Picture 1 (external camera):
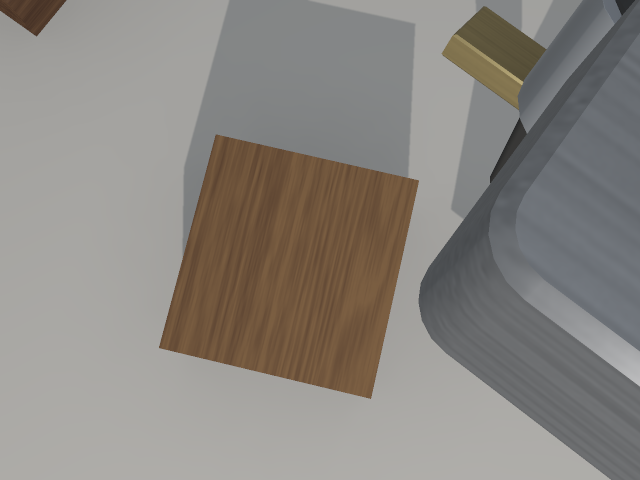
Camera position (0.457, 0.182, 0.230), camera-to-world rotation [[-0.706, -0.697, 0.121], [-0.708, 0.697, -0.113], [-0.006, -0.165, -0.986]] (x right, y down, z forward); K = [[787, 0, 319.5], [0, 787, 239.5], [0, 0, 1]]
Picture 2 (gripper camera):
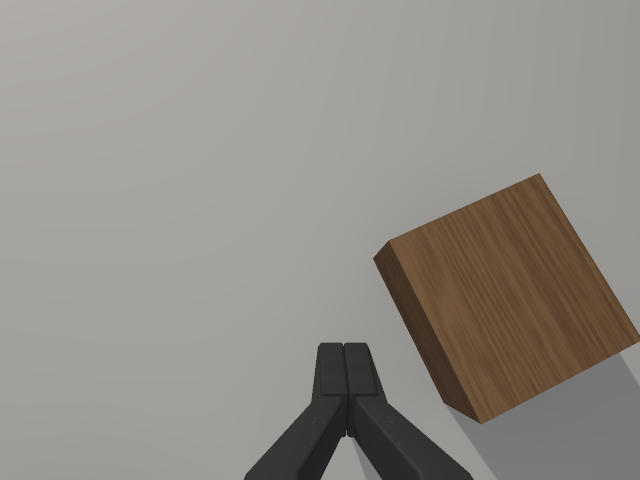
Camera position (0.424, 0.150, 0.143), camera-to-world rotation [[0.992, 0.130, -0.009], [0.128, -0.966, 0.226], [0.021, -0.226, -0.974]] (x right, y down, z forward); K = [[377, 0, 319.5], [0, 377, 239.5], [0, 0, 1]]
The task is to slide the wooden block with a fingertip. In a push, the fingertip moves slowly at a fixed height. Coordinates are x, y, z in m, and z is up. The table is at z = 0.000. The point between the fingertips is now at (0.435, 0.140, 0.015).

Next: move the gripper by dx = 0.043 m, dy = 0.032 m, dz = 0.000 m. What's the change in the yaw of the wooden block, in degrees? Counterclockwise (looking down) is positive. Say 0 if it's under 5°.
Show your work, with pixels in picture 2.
The push goes from (342, 362) to (476, 281).
In picture 2, it goes mostly right.
The center of mass is at (489, 293).
The push's line passes above the center of mass.
Pushing right, above the center of mass, turns it clockwise.
Answer: -17
